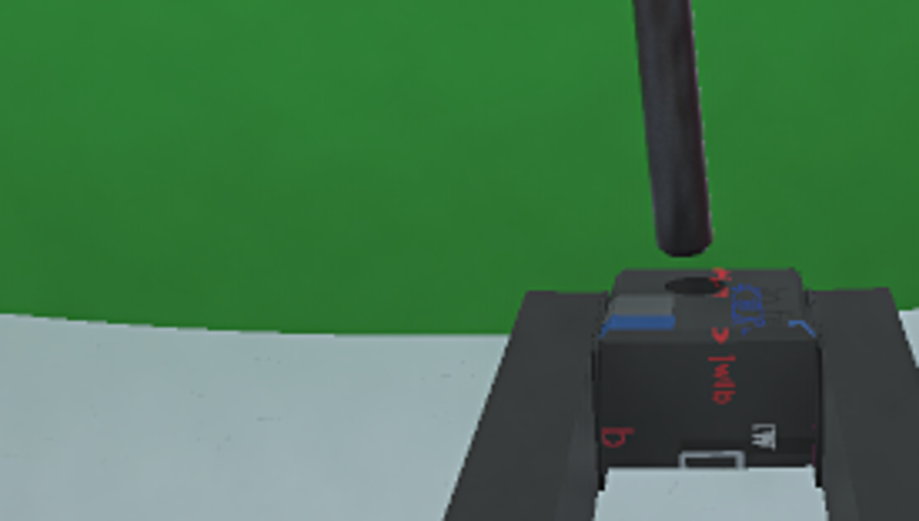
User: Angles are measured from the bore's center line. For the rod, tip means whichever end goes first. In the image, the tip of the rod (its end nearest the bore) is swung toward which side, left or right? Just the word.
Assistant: right
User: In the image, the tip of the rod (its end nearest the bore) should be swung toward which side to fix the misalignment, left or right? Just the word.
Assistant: left
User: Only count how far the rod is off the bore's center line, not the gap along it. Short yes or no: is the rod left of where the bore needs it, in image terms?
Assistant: Yes
